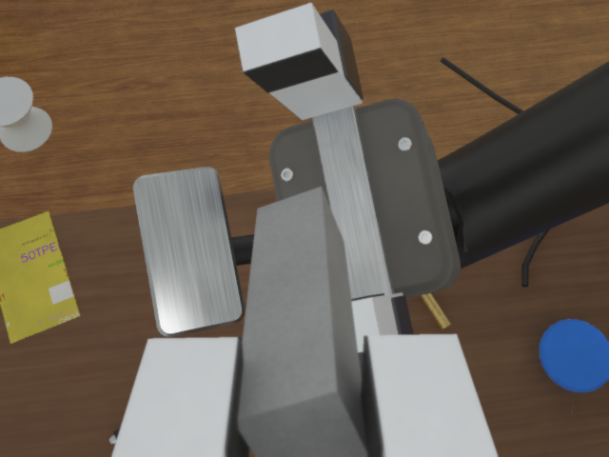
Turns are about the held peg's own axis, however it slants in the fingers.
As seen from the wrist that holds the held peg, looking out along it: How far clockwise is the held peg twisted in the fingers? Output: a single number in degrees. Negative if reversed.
-20
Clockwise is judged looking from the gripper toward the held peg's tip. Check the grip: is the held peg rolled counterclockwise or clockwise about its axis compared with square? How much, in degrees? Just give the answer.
20° counterclockwise
